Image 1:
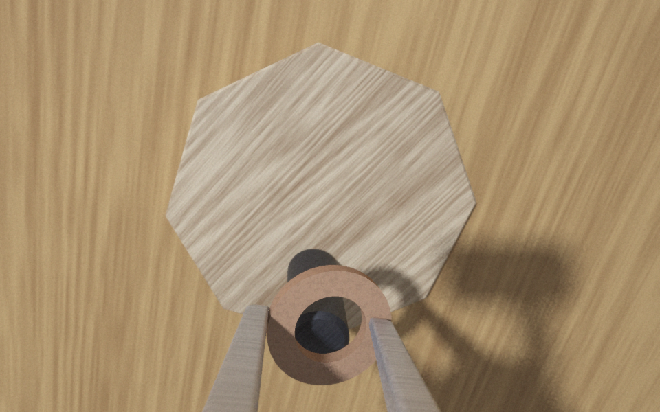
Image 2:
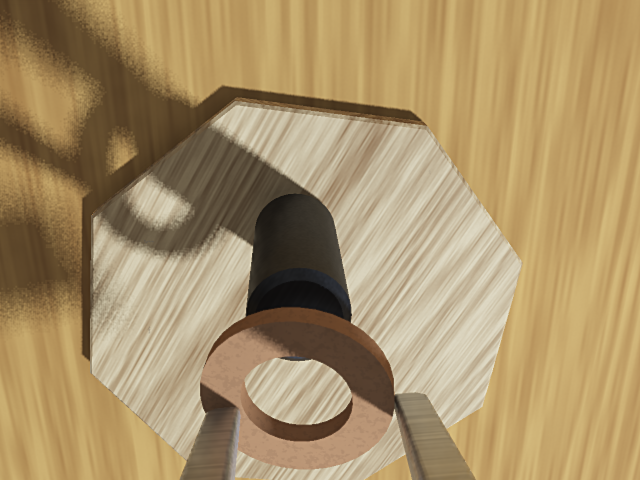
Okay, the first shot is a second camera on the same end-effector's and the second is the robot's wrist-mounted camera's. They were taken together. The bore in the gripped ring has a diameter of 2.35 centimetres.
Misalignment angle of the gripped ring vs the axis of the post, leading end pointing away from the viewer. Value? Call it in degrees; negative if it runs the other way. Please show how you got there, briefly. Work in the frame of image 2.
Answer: If it were straight, the gripped ring would be seen about 35° from end-on
It's seen about 42° from end-on
Its tail end leans 42 - 35 = 7° away from the viewer, so its leading end points toward the viewer
So: -7

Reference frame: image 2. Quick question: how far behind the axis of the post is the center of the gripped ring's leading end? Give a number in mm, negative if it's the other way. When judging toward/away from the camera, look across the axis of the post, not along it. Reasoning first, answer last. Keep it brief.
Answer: Image 2: leading end at (298, 384), post at (299, 320)
Image 1: leading end at (327, 322), post at (317, 342)
Let g be the gap along the axis, d the offset away from image 2's camera, and s the offset to the right in image 2
s ≈ -0.6 mm
In image 2 it looks 13.6 mm out along the axis: 0.49 g + 0.87 d = 13.6
In image 1 it looks -6.1 mm out along the axis: 0.61 g - 0.77 d - 0.2 s = -6.1
Solving: g = 5.6 mm, d = 12.5 mm
So: 12.5

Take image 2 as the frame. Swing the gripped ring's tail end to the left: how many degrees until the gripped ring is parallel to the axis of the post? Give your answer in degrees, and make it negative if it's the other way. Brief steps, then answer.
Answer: Leading end at (298, 384)
10 mm back along its center line: (293, 418)
If it were straight, that would be at (299, 413)
The difference has a component of 6.7 px to the left
At about 4.99 px/mm, that's 6.7 / 4.99 = 1.3 mm
Its tail end leans asin(1.3 / 10) = 7° that way, so its leading end points to the right
So: -7
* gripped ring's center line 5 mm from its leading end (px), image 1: (331, 330)
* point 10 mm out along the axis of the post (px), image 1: (318, 361)
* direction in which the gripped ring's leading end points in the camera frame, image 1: [-0.21, -0.25, 0.94]
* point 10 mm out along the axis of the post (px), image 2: (300, 345)
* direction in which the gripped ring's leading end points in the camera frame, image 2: [0.08, -0.49, 0.87]
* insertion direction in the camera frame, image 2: [-0.05, -0.38, 0.92]
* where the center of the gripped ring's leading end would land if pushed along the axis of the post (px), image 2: (298, 370)
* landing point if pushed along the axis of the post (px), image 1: (326, 312)

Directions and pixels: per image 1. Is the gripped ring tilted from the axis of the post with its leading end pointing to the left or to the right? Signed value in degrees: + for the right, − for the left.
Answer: -9

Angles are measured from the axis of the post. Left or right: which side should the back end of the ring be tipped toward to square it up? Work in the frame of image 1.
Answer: Left
